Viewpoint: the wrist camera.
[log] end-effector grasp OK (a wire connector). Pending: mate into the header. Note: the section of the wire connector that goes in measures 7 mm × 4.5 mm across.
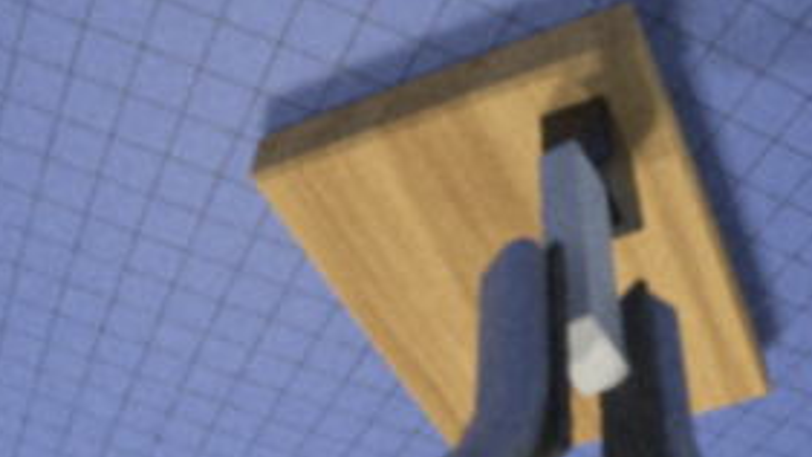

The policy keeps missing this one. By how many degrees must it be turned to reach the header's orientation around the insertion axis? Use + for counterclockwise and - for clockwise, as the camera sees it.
-8°

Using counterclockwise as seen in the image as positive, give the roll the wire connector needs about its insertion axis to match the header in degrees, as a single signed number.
-8

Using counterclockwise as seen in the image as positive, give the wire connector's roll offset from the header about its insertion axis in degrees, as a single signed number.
8

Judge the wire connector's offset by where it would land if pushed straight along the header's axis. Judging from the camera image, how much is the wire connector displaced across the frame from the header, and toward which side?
2.2 mm toward the left

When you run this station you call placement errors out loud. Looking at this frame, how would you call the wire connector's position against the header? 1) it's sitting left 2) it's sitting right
1

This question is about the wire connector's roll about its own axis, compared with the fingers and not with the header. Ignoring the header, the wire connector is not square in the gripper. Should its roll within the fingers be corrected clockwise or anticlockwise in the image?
Anticlockwise

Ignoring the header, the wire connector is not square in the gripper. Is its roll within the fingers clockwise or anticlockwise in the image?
Clockwise

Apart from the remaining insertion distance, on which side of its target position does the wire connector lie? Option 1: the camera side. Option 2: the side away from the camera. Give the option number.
1

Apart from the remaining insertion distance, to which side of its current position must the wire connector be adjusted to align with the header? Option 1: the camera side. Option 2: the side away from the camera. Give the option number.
2

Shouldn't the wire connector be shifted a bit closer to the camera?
No

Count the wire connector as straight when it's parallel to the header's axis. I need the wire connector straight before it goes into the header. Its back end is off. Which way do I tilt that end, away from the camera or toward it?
Away from the camera.

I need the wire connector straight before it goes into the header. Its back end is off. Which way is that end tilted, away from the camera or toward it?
Toward the camera.
